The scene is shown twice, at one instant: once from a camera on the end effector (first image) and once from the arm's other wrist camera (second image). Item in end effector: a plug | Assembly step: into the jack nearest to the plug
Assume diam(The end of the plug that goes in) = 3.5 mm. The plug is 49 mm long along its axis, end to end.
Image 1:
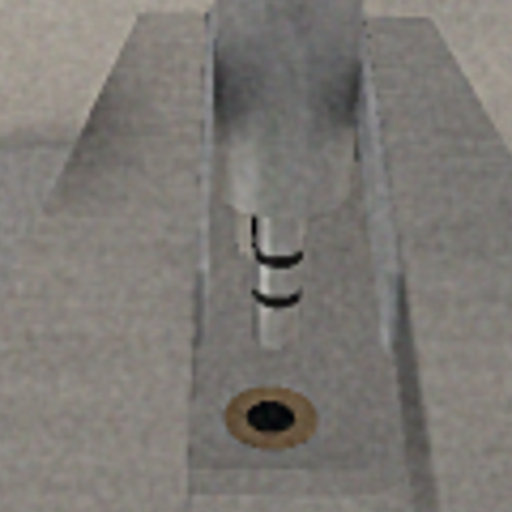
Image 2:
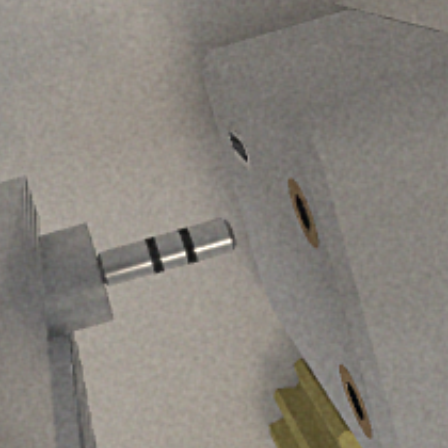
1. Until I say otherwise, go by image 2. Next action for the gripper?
It's lined up and straight, so slide it straight in.
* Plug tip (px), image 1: (274, 340)
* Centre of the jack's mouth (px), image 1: (271, 417)
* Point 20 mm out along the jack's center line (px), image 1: (279, 198)
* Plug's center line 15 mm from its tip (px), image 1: (282, 168)
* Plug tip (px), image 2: (231, 233)
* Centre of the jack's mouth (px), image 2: (303, 212)
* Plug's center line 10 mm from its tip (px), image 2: (137, 259)
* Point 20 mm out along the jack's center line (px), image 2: (114, 267)
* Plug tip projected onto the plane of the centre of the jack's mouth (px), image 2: (303, 212)
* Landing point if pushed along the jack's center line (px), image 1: (271, 418)
